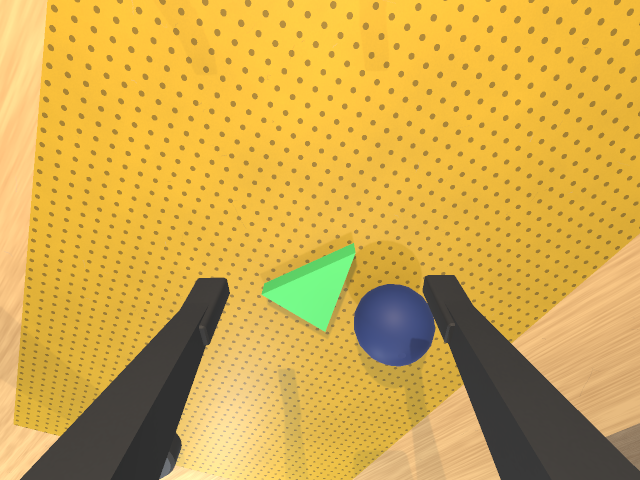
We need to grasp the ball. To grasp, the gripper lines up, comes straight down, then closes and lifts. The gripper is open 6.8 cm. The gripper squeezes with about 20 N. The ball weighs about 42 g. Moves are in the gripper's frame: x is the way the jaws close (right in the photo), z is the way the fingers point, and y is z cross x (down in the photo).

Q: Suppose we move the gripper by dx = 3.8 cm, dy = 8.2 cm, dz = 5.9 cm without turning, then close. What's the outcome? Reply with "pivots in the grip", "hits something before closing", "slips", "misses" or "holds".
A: holds

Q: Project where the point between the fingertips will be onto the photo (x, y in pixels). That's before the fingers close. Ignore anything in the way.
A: (385, 330)

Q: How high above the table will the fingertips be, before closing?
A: 3.1 cm
